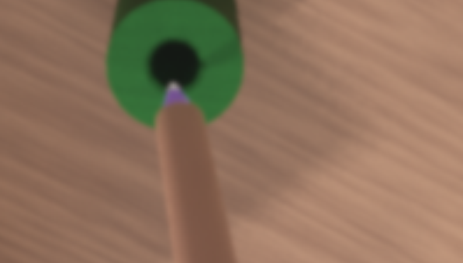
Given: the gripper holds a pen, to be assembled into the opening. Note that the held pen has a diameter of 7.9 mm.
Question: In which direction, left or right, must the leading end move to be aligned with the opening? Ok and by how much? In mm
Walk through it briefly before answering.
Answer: Leading end at [172, 85], opening at [175, 66]
Gap along the axis ≈ 1.2 mm
Pushed straight in, it lands at [173, 83]
Its miss has a component of 1.5 px left
Scale that way ≈ 5.87 px/mm
Offset = 1.5 / 5.87 = 0.3 mm
Answer: 0.3 mm right
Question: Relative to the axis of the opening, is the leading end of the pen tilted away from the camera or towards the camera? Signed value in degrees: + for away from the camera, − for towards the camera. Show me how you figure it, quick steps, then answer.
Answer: Leading end at [172, 85]
50 mm back along its center line: [196, 214]
If it were straight, that would be at [168, 192]
The difference has a component of 22.1 px away from the camera
At about 6.75 px/mm, that's 22.1 / 6.75 = 3.3 mm
Its rear end leans asin(3.3 / 50) = 4° that way, so its leading end points towards the camera
Answer: -4
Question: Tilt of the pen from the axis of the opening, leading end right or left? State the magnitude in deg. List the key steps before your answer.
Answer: Leading end at [172, 85]
50 mm back along its center line: [196, 214]
If it were straight, that would be at [168, 192]
The difference has a component of 29.0 px right
At about 7.28 px/mm, that's 29.0 / 7.28 = 4.0 mm
Its rear end leans asin(4.0 / 50) = 5° that way, so its leading end points left
Answer: 5 degrees left
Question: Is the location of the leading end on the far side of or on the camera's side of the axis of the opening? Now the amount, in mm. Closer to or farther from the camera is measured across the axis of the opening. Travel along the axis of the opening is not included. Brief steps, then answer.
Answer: Leading end at [172, 85], opening at [175, 66]
Gap along the axis ≈ 1.2 mm
Pushed straight in, it lands at [173, 83]
Its miss has a component of 17.2 px away from the camera
Scale that way ≈ 5.62 px/mm
Offset = 17.2 / 5.62 = 3.1 mm
Answer: 3.1 mm to the far side
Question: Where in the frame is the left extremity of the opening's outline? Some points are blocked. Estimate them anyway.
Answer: [149, 65]
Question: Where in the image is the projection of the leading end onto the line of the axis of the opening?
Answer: [175, 68]
